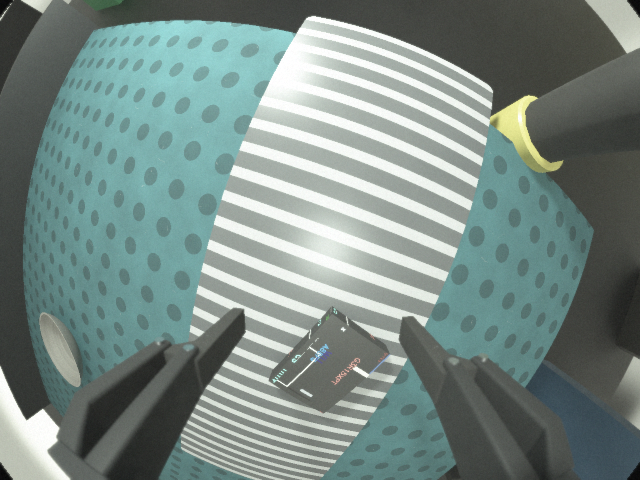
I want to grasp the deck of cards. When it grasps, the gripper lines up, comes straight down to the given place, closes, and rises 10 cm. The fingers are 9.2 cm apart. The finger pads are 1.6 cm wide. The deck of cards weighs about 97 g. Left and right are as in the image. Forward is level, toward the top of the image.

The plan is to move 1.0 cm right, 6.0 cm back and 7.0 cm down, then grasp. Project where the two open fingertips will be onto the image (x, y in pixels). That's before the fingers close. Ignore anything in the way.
(285, 349) and (383, 352)

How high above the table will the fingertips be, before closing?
0.7 cm

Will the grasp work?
No

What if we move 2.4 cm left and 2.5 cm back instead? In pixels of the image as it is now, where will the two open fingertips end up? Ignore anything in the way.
(214, 351) and (357, 365)

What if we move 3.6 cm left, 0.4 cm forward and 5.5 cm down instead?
(226, 287) and (337, 295)

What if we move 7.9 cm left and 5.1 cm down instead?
(181, 289) and (281, 300)

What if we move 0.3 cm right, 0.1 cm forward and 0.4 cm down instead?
(251, 317) and (403, 324)

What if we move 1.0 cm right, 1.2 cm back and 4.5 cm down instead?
(276, 312) and (395, 316)

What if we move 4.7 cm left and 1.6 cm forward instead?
(176, 289) and (320, 305)
